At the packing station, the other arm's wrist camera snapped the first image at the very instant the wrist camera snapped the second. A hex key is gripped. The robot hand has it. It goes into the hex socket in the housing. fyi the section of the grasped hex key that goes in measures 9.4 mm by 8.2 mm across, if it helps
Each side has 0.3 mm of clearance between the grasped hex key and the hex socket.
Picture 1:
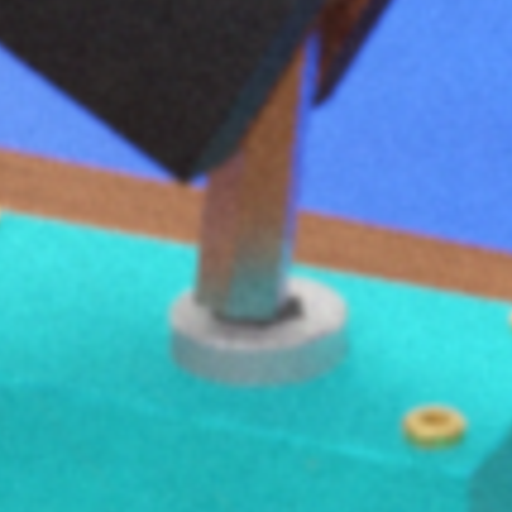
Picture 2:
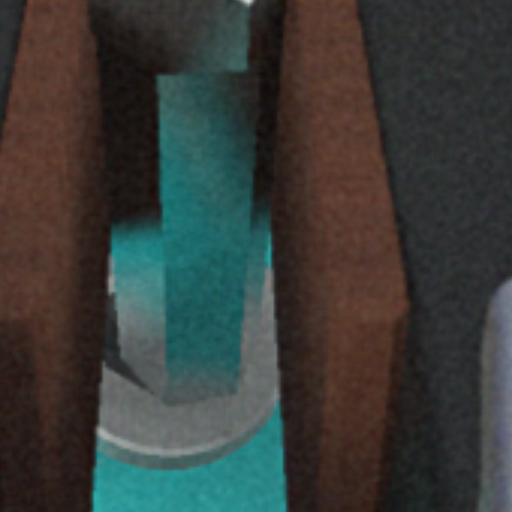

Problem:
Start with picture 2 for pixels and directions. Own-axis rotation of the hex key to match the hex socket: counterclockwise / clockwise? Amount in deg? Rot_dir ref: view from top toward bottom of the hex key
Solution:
counterclockwise, 18°
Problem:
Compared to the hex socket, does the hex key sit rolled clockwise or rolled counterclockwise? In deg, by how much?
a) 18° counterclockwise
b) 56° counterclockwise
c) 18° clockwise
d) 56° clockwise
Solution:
c
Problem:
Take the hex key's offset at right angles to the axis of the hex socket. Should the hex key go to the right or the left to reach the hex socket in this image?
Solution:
The left
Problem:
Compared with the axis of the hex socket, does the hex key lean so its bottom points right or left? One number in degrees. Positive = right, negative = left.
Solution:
4
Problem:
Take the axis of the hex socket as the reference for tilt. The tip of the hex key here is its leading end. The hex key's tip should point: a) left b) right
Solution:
a
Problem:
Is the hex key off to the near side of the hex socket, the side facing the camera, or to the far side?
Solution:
near
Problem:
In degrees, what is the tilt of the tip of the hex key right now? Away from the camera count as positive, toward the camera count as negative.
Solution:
-6°
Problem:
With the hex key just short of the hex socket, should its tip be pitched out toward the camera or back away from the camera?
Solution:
Back away from the camera
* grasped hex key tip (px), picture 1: (239, 305)
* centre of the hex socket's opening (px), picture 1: (258, 308)
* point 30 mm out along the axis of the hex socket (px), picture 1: (253, 7)
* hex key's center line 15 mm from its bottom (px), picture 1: (256, 159)
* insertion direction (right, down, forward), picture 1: [-0.01, 0.90, 0.43]
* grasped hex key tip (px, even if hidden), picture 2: (190, 349)
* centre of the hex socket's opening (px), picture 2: (169, 332)
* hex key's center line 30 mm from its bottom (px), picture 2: (191, 102)
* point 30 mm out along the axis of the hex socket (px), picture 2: (196, 140)
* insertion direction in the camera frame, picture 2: [-0.03, 0.51, 0.86]
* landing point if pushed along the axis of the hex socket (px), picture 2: (190, 351)
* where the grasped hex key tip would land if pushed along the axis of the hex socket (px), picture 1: (239, 311)
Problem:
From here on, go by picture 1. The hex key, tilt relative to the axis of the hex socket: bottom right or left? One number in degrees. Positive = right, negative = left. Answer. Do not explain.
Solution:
-7
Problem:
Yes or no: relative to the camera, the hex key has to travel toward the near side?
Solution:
No
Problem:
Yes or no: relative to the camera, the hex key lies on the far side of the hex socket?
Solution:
No
